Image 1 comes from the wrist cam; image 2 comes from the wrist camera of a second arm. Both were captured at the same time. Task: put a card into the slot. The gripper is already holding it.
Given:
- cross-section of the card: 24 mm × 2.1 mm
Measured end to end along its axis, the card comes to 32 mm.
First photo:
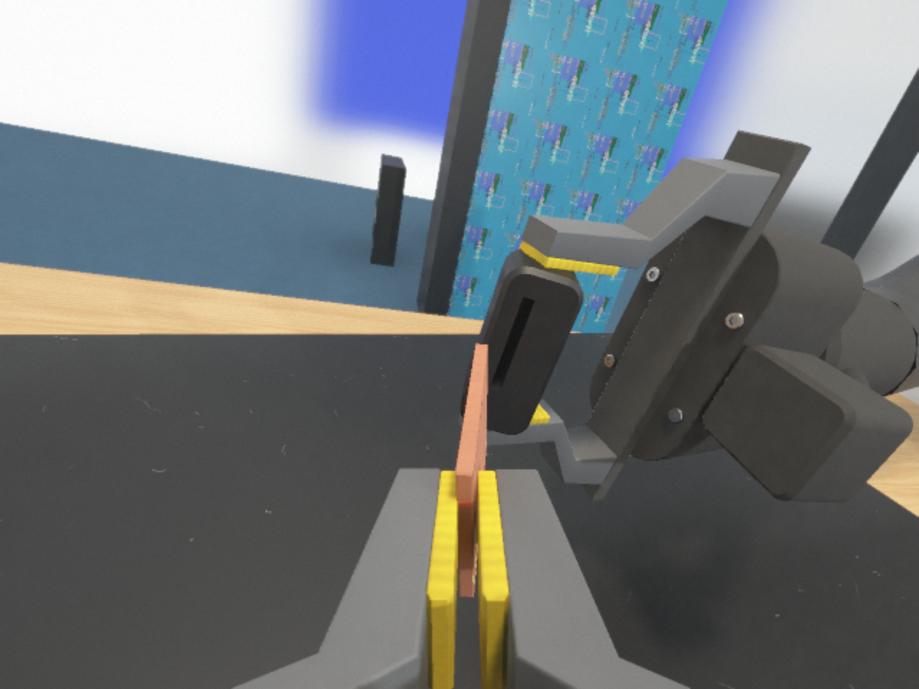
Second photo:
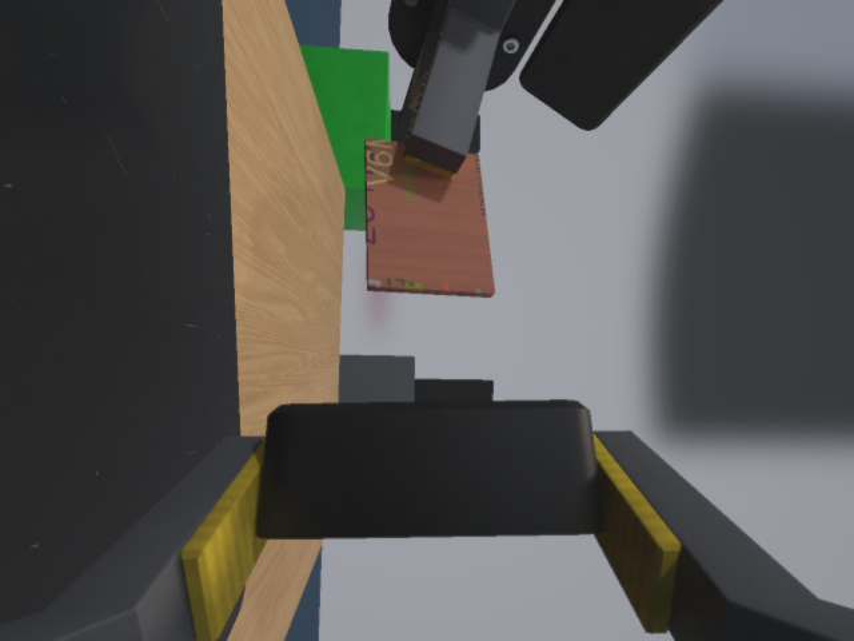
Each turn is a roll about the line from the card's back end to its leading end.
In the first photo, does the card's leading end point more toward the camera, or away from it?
Away
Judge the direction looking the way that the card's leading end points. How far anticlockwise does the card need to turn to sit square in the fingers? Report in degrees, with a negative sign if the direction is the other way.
-1
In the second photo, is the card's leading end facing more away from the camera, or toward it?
Toward
